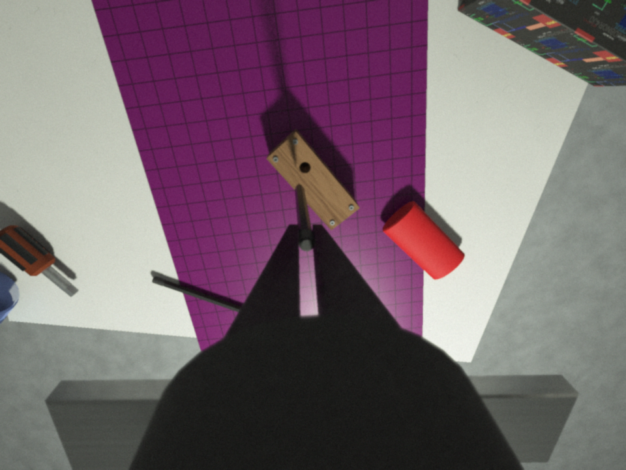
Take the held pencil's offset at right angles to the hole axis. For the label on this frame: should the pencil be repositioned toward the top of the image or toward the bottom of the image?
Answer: Top
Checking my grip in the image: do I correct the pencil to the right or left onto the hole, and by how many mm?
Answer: Right, 5.4 mm
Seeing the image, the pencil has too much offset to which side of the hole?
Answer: The left
